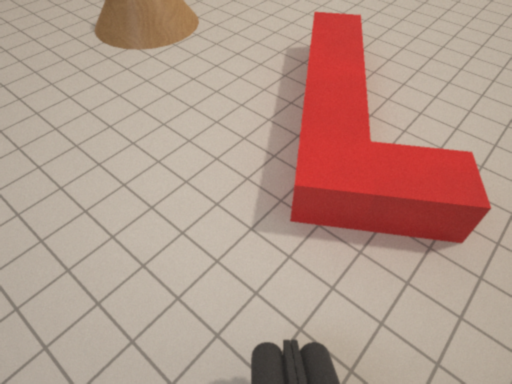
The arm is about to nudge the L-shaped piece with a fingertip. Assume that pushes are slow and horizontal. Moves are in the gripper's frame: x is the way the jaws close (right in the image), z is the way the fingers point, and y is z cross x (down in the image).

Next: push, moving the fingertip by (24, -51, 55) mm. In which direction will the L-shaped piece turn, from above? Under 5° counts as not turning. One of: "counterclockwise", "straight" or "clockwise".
straight

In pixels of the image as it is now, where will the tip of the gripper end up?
(337, 178)
